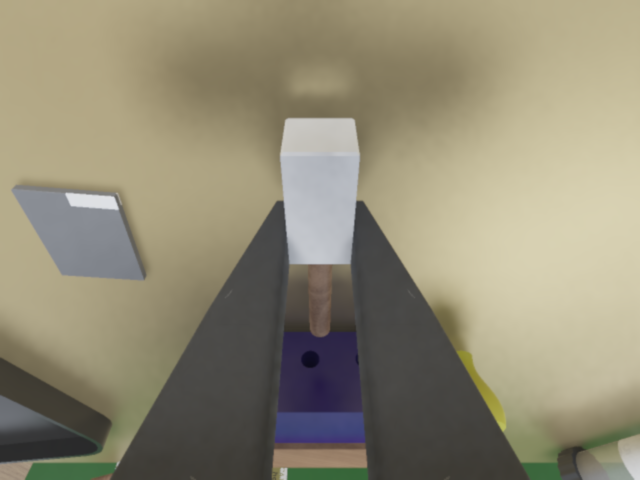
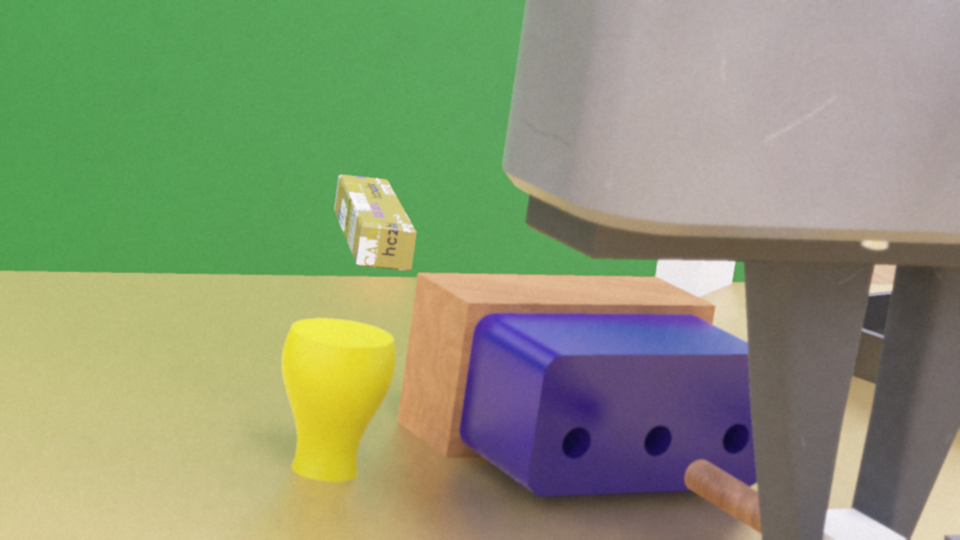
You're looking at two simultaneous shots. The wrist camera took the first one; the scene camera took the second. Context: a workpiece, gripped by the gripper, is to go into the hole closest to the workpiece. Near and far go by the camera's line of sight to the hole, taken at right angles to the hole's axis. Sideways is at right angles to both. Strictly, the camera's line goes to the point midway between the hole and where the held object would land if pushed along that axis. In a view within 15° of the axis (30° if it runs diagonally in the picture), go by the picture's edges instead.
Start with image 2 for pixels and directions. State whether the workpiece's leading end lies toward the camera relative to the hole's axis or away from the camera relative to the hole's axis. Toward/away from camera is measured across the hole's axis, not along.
Toward
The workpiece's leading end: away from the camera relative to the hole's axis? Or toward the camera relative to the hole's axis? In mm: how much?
Toward, 2.9 mm
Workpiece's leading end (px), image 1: (320, 328)
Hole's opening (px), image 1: (310, 359)
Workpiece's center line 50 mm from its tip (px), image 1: (320, 195)
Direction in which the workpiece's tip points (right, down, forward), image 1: [0.00, 0.72, 0.69]
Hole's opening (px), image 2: (657, 440)
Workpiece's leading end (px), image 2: (698, 475)
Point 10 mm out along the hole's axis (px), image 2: (686, 458)
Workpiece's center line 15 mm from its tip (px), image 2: (744, 503)
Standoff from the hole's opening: 19.2 mm
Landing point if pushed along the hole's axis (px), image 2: (643, 441)
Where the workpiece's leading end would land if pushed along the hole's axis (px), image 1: (320, 359)
